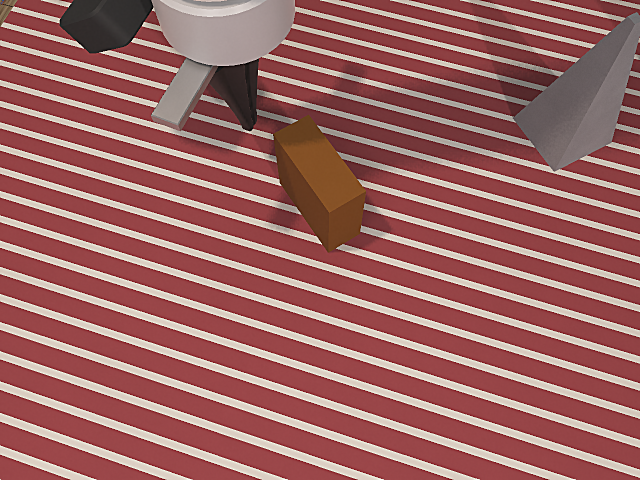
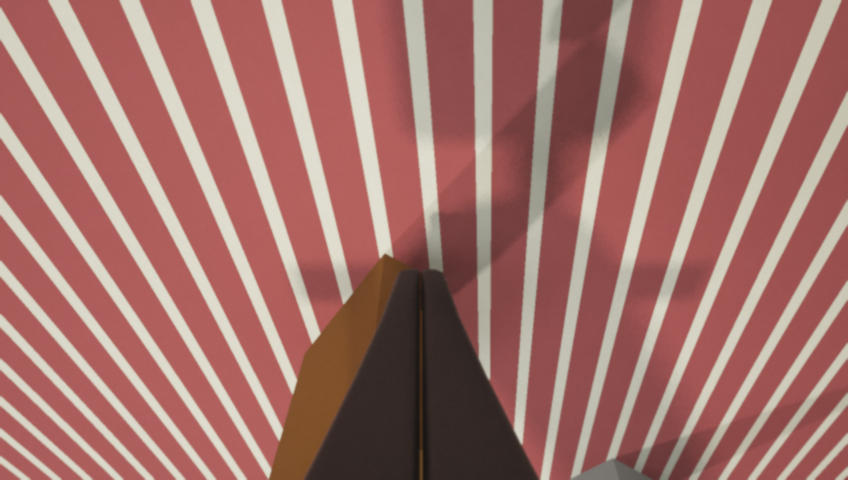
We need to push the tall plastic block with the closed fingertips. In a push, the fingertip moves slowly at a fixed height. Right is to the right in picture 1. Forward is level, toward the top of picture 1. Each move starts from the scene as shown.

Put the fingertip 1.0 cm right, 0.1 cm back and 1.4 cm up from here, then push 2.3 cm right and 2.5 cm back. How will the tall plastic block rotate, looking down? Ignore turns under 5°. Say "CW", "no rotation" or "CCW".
no rotation

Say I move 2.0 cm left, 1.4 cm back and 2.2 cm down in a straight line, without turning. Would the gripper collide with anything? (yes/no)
no

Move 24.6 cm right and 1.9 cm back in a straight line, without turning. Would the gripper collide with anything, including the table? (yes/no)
yes

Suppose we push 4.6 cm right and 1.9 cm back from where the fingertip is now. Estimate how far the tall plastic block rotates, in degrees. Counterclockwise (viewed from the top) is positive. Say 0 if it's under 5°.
-16

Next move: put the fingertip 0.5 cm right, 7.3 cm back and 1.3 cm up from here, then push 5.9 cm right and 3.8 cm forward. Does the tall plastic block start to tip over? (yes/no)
yes

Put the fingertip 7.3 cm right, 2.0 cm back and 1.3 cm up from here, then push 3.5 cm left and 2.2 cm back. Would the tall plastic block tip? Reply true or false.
true
